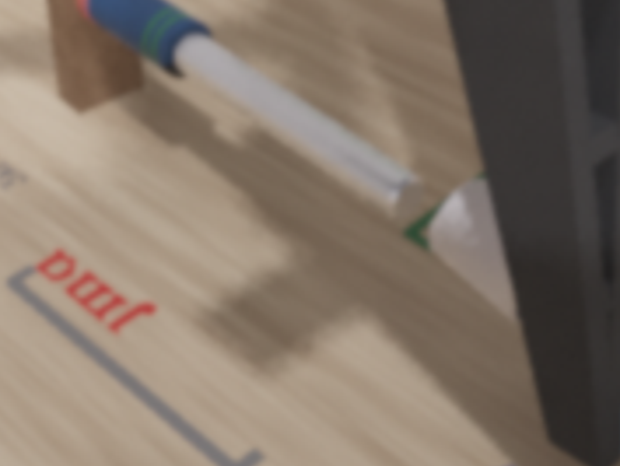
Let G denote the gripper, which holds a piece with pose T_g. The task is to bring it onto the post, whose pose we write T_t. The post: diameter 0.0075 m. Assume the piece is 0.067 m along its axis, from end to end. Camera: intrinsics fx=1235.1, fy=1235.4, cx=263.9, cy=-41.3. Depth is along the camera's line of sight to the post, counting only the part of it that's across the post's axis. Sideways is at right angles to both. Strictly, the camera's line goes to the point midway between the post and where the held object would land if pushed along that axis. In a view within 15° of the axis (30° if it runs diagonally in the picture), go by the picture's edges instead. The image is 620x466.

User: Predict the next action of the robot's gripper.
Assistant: Swing the piece's back end 6° toward the top of the picture and 6° to the near side, pivoting on its leading end. Move the piece 2.4 mm toward the bottom of the picture and 0.8 mm to the near side. Then slide it straight on.
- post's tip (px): [409, 200]
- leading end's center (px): [459, 214]
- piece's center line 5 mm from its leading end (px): [485, 235]
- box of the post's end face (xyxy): [394, 181, 423, 218]
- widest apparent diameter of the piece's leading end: 90 px
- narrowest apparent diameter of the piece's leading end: 38 px
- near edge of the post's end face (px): [399, 193]
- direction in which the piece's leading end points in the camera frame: [-0.62, -0.47, 0.62]
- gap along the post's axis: 7.8 mm
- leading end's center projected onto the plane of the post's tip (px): [420, 188]
